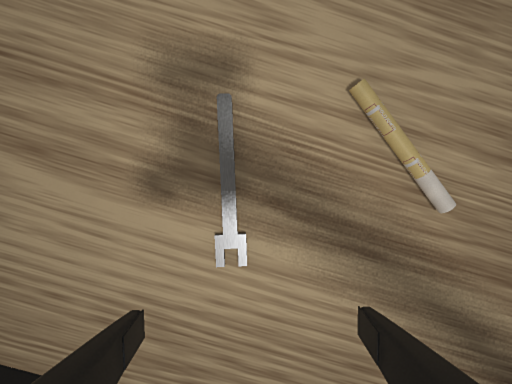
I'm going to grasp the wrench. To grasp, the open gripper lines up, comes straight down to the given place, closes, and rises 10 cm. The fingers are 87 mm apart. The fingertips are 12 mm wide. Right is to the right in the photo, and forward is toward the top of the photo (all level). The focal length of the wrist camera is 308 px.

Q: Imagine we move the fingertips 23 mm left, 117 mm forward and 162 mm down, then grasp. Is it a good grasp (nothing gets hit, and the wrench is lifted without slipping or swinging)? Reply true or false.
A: true

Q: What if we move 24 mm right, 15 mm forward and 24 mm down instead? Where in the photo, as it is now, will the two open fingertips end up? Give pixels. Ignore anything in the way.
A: (211, 268) and (390, 265)

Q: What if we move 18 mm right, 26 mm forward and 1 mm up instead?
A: (185, 260) and (404, 258)

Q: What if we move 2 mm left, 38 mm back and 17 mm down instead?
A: (155, 382) and (338, 378)

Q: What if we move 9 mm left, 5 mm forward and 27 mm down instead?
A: (144, 284) and (321, 282)

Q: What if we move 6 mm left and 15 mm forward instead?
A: (129, 287) and (345, 284)

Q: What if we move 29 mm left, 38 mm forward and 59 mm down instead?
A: (126, 209) and (275, 208)
